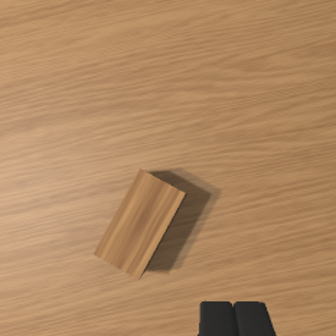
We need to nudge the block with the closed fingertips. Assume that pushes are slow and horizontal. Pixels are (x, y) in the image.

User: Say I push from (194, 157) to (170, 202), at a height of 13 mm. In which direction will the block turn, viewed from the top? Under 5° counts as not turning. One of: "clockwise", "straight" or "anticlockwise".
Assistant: clockwise
